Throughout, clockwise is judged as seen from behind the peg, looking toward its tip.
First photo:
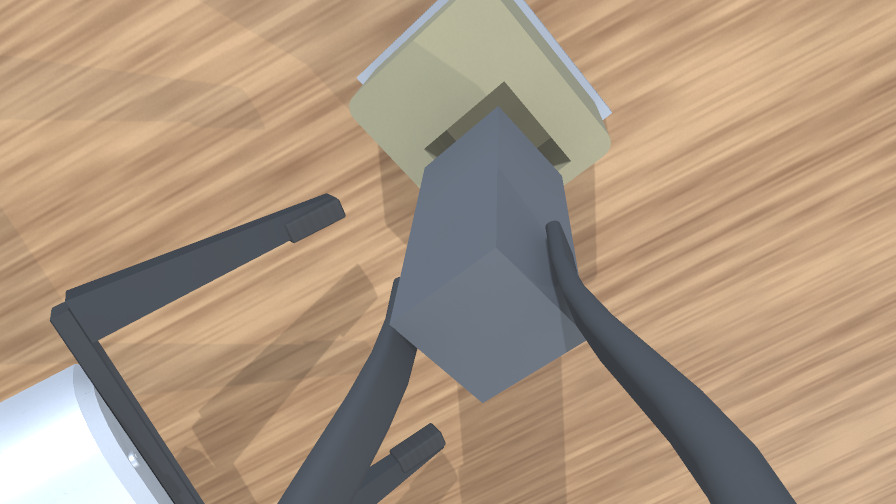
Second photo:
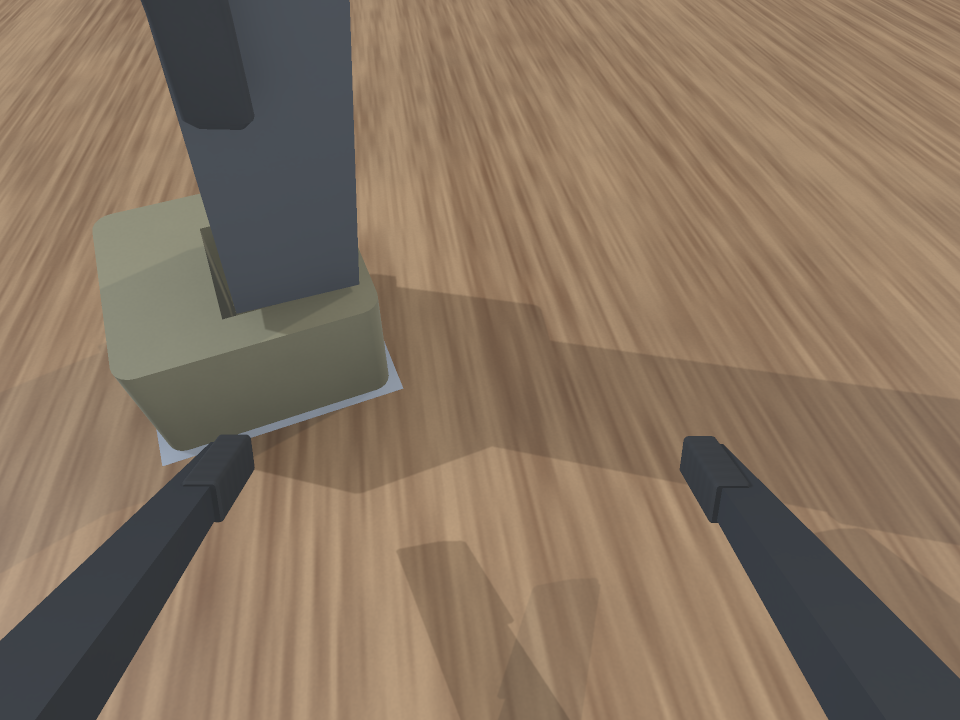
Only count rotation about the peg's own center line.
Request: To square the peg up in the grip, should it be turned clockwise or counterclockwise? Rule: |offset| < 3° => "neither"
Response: clockwise

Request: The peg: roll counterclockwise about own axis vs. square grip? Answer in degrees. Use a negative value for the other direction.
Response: 19
